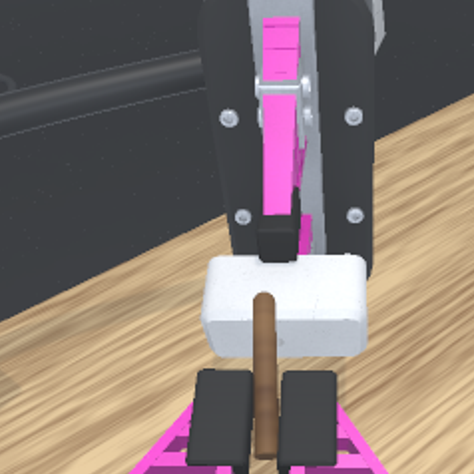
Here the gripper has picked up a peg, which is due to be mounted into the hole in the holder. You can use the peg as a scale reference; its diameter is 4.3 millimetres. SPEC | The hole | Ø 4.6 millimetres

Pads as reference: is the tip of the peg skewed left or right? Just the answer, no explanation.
left
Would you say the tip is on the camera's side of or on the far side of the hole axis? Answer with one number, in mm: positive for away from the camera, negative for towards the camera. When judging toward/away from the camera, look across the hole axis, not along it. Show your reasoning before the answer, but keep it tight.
Tip at [263, 293], hole at [273, 342]
Gap along the axis ≈ 4.5 mm
Pushed straight in, it lands at [265, 273]
Its miss has a component of 67.4 px towards the camera
Scale that way ≈ 2.63 px/mm
Offset = 67.4 / 2.63 = 25.6 mm
Answer: -25.6
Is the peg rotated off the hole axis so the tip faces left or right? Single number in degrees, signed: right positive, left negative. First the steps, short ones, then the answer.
Tip at [263, 293]
30 mm back along its center line: [267, 452]
If it were straight, that would be at [250, 446]
The difference has a component of 17.1 px right
At about 6.12 px/mm, that's 17.1 / 6.12 = 2.8 mm
Its back end leans asin(2.8 / 30) = 5° that way, so its tip points left
Answer: -5
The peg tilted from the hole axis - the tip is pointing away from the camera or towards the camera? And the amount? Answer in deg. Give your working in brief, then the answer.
If it were straight, the peg would be seen about 56° from end-on
It's seen about 62° from end-on
Its back end leans 62 - 56 = 6° away from the camera, so its tip points towards the camera
Answer: towards, 6°
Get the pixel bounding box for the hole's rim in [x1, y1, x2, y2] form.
[263, 336, 283, 347]
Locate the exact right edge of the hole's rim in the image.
[283, 342]
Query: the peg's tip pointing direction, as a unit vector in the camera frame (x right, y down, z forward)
[-0.08, -0.84, 0.53]
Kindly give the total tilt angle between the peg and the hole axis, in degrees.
8°
